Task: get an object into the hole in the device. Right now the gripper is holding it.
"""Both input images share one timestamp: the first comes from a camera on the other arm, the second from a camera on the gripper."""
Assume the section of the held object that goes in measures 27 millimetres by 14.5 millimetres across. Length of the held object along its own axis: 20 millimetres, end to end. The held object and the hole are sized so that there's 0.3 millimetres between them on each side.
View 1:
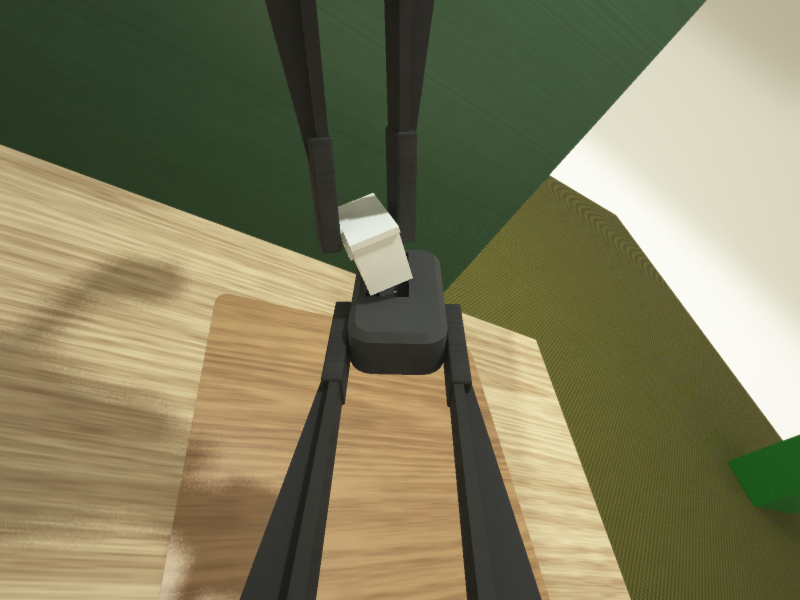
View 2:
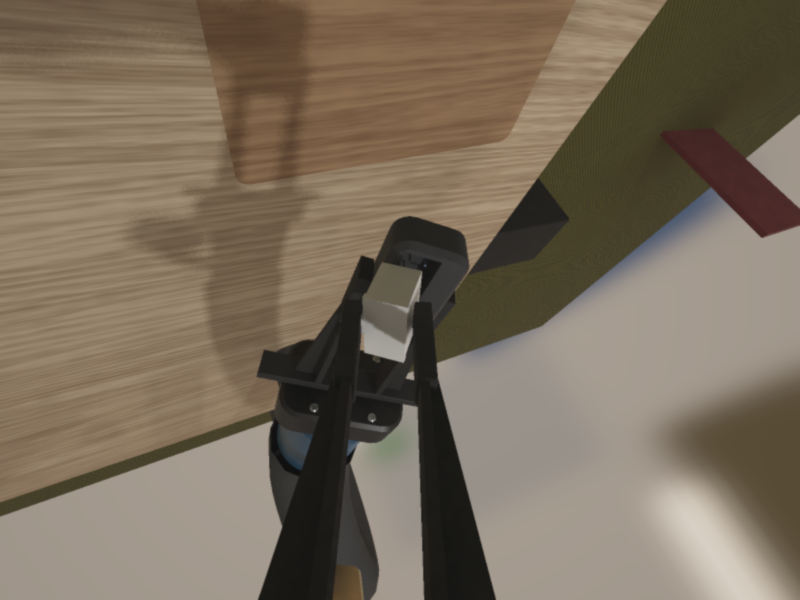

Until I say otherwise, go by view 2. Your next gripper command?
Swing the object's back end 15 degrees right and 5 degrees away from the camera, pivoting on its leading end. Roll it 19 degrees clockwise, as seen from its back end. Shift the object 3 mm right and 2 mm toward the camera. Then slide it straight in.
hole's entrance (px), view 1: (387, 272)
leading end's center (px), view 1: (380, 266)
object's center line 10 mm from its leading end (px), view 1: (371, 242)
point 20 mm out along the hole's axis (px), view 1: (387, 221)
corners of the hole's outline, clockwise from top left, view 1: (368, 251), (408, 252), (408, 297), (362, 296)
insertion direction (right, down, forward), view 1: [-0.02, 0.78, 0.62]
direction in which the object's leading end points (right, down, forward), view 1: [0.26, 0.74, 0.62]
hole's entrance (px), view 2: (408, 282)
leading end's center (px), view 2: (400, 293)
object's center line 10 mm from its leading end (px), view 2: (392, 312)
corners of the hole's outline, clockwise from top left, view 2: (402, 251), (442, 262), (413, 309), (377, 300)
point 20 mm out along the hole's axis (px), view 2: (408, 324)
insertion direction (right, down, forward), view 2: [0.01, -0.75, 0.66]
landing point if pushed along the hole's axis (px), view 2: (400, 285)
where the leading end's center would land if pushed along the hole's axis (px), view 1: (380, 276)
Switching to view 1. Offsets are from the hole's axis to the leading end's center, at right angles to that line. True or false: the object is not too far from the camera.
True
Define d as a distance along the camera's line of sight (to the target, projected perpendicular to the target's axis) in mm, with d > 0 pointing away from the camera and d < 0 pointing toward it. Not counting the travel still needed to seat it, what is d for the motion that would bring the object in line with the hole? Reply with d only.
3
